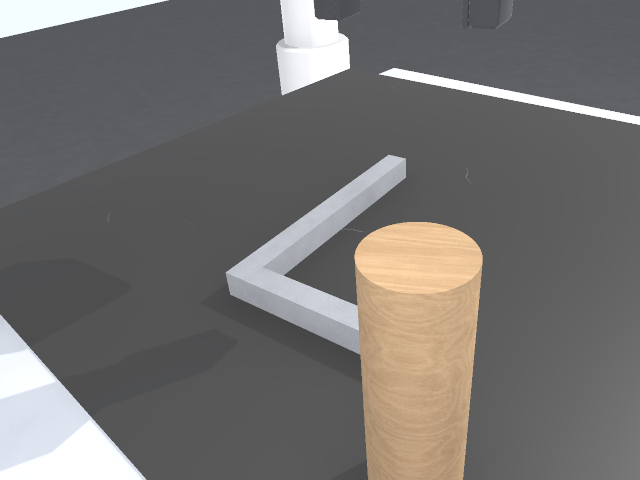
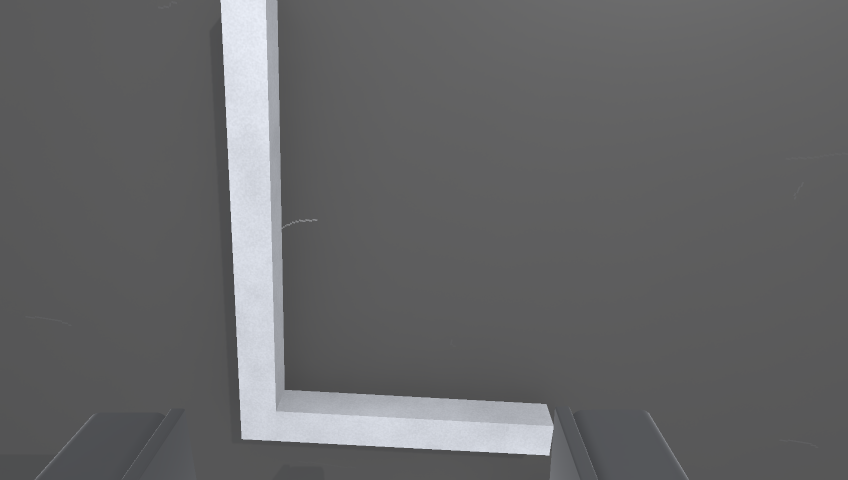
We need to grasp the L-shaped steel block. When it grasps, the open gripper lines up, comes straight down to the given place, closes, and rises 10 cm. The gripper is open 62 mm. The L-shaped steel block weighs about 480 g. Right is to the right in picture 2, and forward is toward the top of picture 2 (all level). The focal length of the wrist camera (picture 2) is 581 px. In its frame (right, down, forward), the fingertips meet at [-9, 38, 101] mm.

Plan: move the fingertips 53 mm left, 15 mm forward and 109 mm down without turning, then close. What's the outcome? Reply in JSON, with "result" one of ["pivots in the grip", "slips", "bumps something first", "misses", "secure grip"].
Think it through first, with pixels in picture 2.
Open fingertips: [155, 207] and [335, 206]
Their height above the table: 22 mm
Way in: clear.
Between the pads: nothing. They close 6 mm short of it.
Answer: {"result": "misses"}

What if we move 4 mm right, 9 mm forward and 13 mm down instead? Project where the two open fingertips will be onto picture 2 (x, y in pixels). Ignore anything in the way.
[237, 374] and [563, 372]

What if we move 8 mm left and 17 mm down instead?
[185, 399] and [491, 397]

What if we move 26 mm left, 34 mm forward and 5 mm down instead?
[19, 261] and [397, 258]

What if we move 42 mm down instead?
[260, 339] and [515, 338]

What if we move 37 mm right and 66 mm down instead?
[414, 298] and [635, 296]

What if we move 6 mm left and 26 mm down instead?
[211, 375] and [498, 374]

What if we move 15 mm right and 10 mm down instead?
[291, 421] and [618, 419]
